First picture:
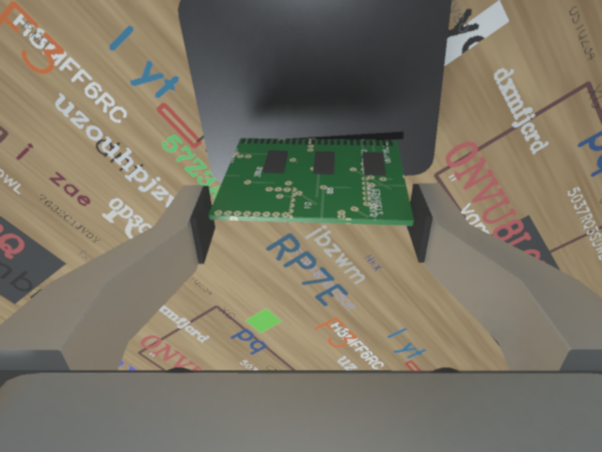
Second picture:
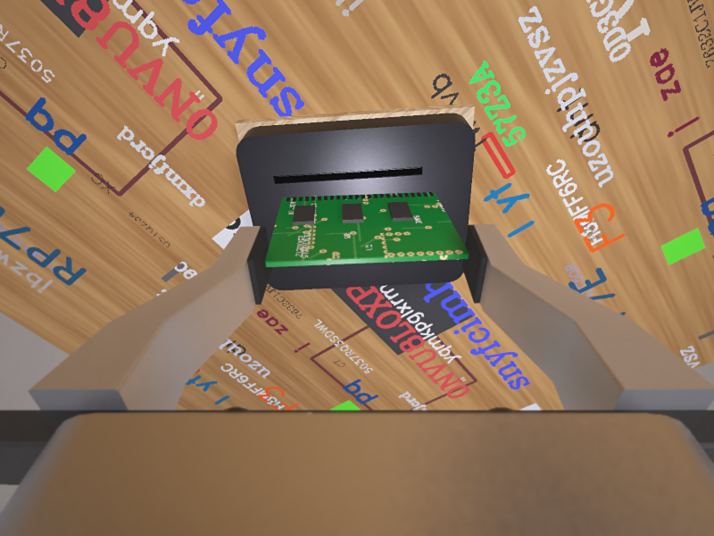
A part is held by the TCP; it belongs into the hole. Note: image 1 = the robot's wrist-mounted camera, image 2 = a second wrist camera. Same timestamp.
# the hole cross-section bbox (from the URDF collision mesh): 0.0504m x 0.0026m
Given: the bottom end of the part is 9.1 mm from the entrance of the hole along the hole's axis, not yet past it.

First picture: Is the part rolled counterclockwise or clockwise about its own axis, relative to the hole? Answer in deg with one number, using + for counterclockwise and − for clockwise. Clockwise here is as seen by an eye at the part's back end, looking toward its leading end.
-3.1
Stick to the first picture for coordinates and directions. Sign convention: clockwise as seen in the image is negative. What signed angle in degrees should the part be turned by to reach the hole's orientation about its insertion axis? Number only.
3.1
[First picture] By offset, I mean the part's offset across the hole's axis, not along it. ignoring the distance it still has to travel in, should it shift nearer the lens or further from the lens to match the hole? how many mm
further from the lens, 3.9 mm
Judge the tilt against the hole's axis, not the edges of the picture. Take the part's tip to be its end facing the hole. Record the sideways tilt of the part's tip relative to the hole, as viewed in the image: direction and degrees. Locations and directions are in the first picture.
Right, 4.0°
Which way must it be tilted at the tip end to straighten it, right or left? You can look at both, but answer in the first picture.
left
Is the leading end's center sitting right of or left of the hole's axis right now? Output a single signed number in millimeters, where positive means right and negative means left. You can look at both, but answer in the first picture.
-3.6
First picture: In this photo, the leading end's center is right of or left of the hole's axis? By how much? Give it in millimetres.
3.6 mm left
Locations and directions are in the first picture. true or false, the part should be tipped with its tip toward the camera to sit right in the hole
false
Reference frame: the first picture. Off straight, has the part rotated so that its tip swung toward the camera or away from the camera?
Toward the camera
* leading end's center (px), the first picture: (317, 141)
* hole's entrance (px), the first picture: (328, 140)
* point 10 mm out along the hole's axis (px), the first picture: (329, 152)
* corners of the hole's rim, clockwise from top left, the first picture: (254, 141), (403, 131), (403, 139), (255, 148)
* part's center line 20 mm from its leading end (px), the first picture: (314, 173)
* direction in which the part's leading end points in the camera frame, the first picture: [0.08, -0.61, 0.79]
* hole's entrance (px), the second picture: (347, 175)
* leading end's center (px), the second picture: (358, 196)
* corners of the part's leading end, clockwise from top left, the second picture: (284, 197), (432, 191), (432, 196), (284, 201)
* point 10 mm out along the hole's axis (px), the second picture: (346, 187)
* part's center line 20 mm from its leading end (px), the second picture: (362, 222)
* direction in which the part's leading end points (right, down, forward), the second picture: [-0.05, -0.51, 0.86]
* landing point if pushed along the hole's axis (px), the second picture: (359, 185)
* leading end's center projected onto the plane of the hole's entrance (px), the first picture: (317, 130)
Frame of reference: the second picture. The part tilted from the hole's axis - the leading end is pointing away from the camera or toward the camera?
away
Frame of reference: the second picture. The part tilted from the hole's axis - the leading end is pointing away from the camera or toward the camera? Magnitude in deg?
3.8° away
